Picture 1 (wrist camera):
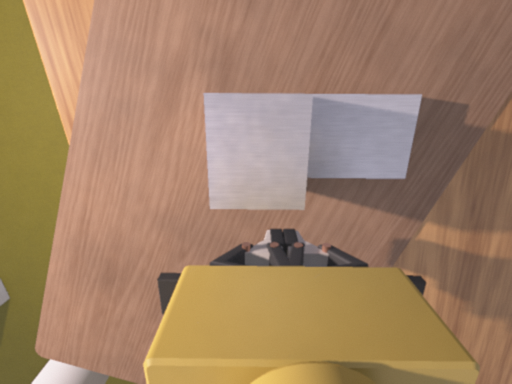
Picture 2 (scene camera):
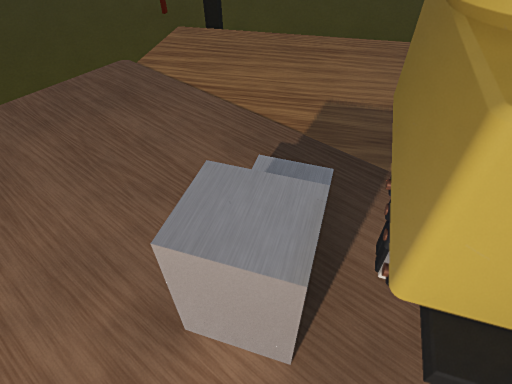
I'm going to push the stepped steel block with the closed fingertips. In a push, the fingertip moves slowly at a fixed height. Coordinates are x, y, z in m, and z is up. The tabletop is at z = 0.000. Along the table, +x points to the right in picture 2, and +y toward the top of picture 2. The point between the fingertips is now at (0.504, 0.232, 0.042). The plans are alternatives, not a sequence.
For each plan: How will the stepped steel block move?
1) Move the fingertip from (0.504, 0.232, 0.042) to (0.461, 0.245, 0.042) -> It slides along with almost no turn.
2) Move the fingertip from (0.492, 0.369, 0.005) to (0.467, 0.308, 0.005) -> It slides along with almost no turn.
